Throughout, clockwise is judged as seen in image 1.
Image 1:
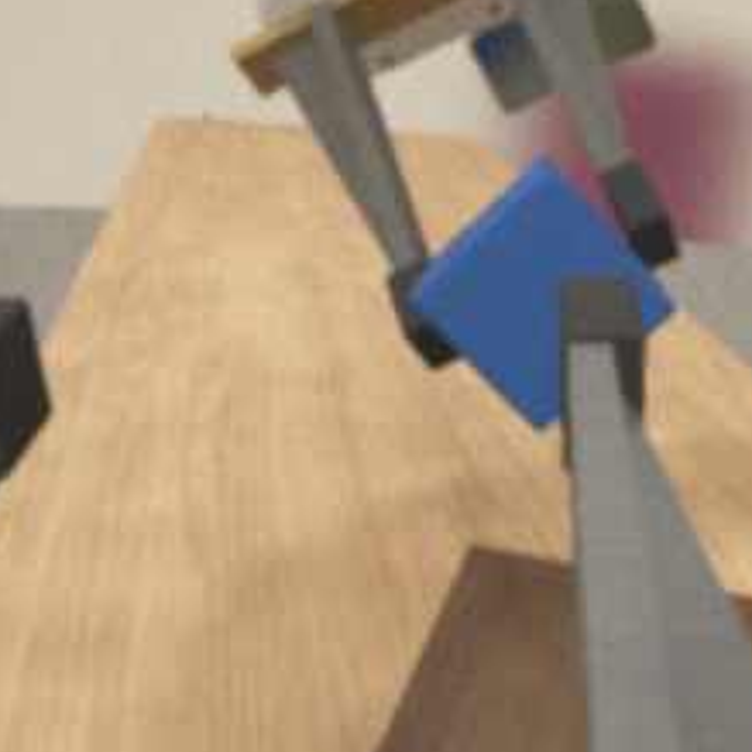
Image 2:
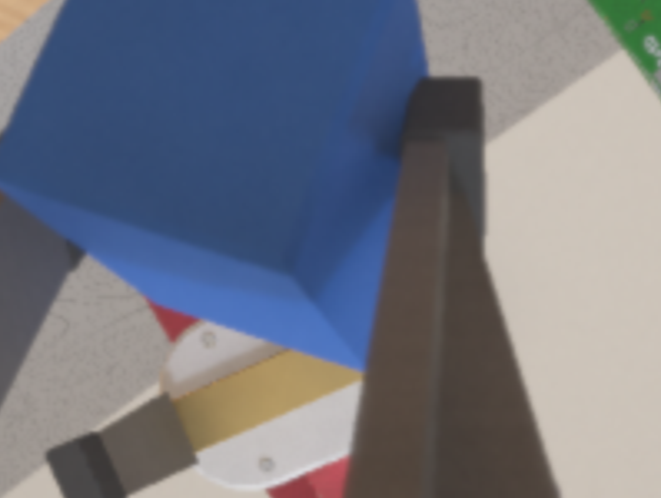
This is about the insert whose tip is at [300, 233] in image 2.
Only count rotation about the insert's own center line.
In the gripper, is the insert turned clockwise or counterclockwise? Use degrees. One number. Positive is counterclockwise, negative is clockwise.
+18

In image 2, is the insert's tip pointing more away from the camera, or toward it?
Away

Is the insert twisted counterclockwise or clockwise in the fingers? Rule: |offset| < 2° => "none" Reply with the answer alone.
Counterclockwise
